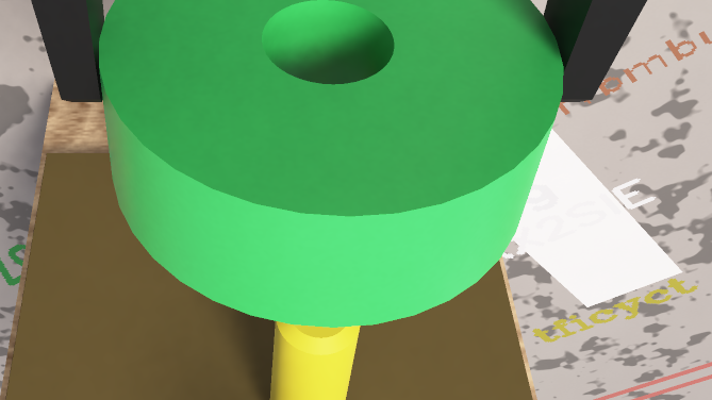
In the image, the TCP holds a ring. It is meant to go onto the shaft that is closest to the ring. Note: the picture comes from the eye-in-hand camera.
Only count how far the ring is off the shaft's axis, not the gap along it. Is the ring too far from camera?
No

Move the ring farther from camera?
Yes

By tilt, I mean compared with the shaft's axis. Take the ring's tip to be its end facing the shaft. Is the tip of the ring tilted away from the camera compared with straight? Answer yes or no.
no

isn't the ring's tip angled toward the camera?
yes

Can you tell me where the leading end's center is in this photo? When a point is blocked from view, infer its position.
[316, 154]

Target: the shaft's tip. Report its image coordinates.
[319, 310]

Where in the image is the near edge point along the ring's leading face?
[293, 325]

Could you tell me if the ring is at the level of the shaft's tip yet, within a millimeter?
no

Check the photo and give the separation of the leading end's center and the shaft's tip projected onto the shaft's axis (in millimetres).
41.1

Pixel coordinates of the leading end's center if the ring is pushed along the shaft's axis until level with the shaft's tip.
[297, 330]

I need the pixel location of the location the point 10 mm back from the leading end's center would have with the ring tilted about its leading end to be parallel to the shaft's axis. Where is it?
[322, 96]
